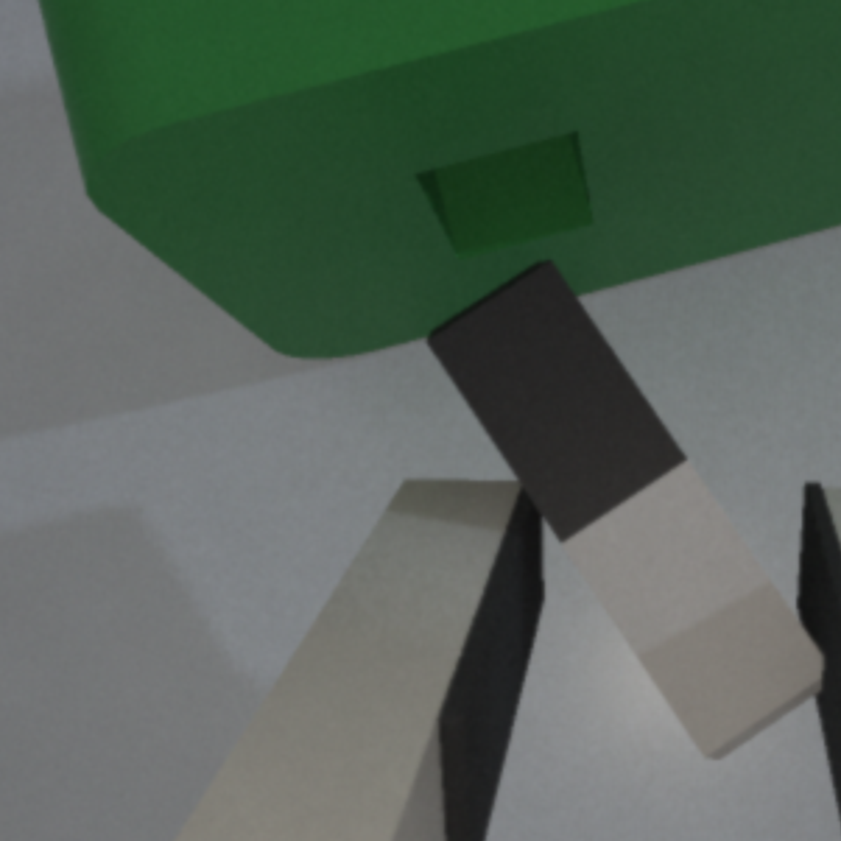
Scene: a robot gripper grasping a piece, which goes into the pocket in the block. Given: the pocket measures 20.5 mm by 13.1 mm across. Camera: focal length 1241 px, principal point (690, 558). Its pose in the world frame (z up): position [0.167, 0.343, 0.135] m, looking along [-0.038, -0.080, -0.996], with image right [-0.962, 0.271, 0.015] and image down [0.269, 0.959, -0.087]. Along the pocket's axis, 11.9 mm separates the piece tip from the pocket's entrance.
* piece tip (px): (500, 327)
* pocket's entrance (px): (512, 201)
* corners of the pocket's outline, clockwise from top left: (414, 174), (577, 130), (594, 224), (459, 260)
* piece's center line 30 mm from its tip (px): (708, 634)
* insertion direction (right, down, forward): [-0.27, -0.96, 0.08]
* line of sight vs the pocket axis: 68°
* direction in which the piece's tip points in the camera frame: [-0.56, -0.82, 0.08]
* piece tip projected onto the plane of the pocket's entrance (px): (463, 190)

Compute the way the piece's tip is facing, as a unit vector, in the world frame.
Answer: [0.31, -0.95, -0.01]

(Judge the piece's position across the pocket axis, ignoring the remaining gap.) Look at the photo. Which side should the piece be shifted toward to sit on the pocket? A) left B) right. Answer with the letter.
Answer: B

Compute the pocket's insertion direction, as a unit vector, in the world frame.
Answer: [0.00, -1.00, 0.00]

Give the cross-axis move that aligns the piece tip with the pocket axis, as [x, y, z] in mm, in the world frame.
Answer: [-3.6, 0.0, -4.8]

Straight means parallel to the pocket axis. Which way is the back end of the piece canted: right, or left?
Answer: It's canted right.

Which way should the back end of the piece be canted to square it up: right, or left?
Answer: It should be canted left.

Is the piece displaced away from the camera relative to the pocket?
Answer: No

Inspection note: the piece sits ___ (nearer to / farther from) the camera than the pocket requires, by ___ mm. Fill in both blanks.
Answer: Nearer to, 4.7 mm

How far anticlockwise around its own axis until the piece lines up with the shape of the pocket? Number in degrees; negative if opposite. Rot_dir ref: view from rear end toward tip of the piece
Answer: 0

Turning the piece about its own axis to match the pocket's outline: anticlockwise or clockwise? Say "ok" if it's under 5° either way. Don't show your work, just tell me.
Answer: ok
